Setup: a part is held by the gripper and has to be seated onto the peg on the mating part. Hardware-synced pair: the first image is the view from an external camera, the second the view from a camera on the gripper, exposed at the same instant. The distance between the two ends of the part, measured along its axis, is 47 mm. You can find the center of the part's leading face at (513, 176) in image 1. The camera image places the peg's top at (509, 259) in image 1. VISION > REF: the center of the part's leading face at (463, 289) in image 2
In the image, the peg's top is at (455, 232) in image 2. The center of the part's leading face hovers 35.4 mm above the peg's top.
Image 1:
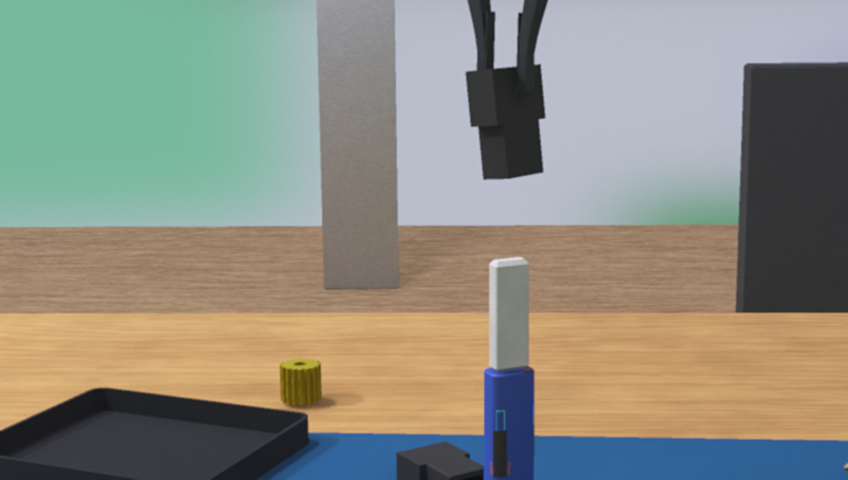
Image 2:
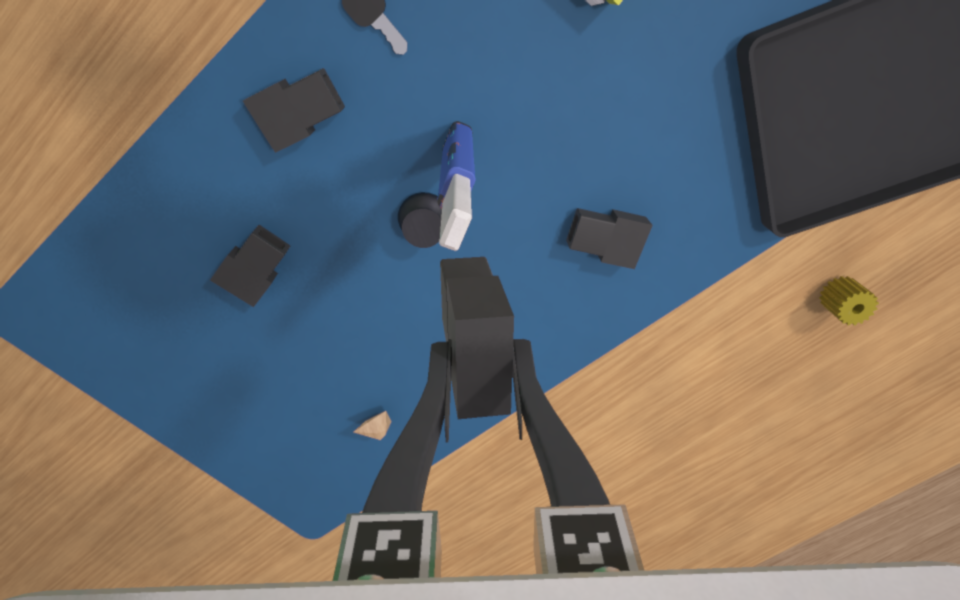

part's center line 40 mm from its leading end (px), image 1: (504, 83)
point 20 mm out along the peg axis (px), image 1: (509, 213)
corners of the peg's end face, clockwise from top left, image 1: (493, 259), (520, 256), (525, 258), (498, 261)
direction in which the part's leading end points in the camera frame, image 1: [0.10, 0.99, 0.12]
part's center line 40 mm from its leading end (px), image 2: (481, 355)
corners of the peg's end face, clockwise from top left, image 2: (455, 215), (467, 219), (454, 248), (443, 244)
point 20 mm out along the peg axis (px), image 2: (454, 253)
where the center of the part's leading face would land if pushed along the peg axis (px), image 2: (463, 247)
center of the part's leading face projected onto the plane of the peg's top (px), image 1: (513, 256)

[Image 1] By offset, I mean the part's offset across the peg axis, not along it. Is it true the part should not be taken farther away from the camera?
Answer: Yes

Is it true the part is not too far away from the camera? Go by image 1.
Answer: No

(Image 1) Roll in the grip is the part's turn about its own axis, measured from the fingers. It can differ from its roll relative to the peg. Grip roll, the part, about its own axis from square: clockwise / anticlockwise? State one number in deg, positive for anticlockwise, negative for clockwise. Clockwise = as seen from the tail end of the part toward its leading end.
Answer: -2

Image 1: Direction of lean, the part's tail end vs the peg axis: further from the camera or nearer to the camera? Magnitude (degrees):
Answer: further, 4°

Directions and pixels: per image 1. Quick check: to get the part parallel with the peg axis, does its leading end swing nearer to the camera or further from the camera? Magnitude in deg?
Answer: further, 4°

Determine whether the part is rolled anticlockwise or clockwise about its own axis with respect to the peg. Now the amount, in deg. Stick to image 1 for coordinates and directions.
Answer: anticlockwise, 22°

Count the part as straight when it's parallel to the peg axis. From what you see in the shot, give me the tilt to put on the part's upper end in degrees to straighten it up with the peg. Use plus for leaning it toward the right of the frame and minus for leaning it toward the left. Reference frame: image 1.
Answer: 5°

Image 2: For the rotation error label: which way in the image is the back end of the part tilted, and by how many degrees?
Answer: Right, 7°

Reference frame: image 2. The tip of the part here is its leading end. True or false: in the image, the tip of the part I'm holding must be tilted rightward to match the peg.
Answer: True

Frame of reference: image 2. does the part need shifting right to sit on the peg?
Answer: no
